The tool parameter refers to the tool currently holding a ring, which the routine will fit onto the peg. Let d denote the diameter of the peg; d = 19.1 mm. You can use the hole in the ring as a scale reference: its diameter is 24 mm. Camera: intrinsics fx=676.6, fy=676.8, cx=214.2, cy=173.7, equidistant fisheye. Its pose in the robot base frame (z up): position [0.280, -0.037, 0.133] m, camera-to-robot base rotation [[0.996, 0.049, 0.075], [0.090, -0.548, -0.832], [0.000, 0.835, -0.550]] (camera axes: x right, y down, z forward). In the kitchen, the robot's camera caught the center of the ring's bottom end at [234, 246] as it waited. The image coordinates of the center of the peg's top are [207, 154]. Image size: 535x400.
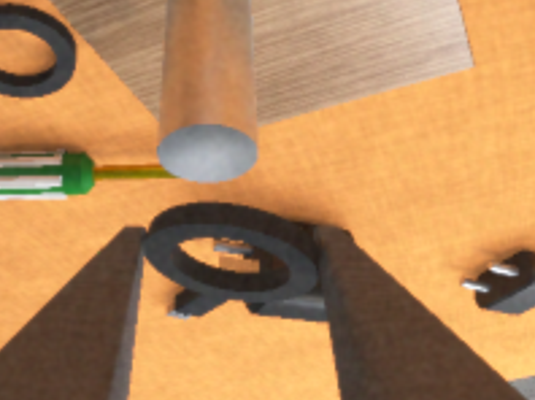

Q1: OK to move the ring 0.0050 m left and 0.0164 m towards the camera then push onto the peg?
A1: No. Swing the ring's back end 10.3° right, pivoting on its leading end. Then make that move, and slide it straight on.

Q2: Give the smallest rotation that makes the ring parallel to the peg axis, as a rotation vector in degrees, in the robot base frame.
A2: [-2, 10, 0]

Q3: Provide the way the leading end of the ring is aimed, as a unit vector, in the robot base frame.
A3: [0.18, 0.04, -0.98]
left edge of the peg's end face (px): [157, 155]
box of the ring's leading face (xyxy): [149, 200, 320, 282]
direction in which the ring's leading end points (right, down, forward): [0.18, -0.83, 0.52]
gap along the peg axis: 0.0108 m
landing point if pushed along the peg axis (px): [233, 200]
